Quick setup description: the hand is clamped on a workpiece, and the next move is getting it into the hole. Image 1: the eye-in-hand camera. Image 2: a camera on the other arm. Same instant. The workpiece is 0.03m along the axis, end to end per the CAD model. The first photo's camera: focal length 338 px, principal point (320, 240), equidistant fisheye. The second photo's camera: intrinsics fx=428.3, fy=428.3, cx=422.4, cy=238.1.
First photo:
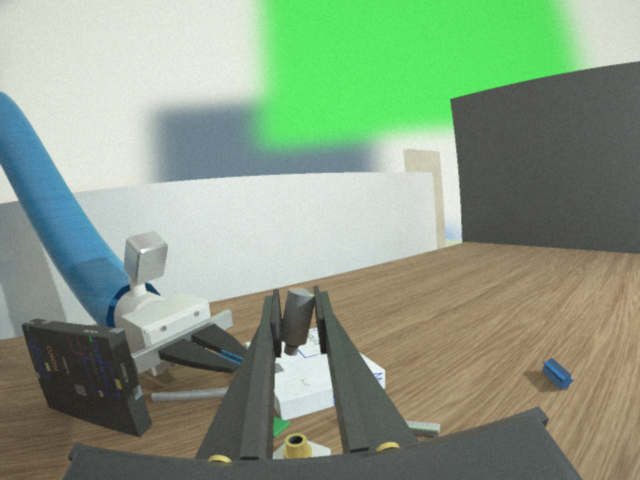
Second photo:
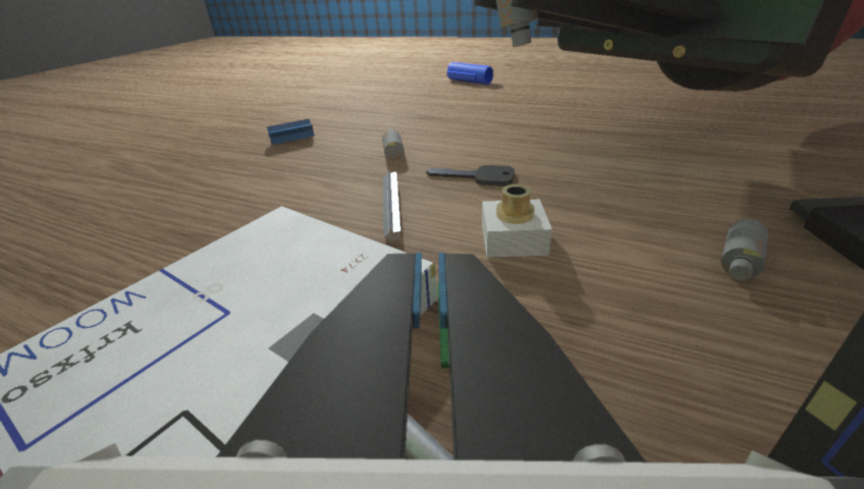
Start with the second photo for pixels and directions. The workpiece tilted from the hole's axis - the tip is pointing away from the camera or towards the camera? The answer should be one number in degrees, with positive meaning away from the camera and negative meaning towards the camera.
-11
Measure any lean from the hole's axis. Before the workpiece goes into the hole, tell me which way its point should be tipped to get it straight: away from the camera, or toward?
Away
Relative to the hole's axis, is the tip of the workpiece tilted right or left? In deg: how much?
12° right
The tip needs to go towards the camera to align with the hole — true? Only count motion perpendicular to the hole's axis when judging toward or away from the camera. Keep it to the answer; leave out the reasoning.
Yes
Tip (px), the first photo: (290, 353)
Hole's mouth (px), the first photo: (295, 439)
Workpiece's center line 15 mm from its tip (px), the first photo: (296, 323)
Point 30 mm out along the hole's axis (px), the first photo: (288, 394)
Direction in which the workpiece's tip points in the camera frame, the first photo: [-0.20, 0.98, 0.09]
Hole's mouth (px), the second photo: (516, 190)
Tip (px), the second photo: (522, 45)
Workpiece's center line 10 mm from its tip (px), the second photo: (517, 13)
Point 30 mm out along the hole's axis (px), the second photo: (521, 116)
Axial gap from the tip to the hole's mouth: 53 mm
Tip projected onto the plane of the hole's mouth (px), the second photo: (513, 186)
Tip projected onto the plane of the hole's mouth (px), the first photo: (302, 441)
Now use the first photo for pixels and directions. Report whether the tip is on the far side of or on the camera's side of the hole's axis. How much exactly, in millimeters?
2 mm to the camera's side
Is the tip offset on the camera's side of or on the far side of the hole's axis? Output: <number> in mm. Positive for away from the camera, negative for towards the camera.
-2
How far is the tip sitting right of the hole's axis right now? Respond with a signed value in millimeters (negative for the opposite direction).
3
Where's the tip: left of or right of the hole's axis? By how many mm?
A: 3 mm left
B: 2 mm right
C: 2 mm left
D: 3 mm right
D
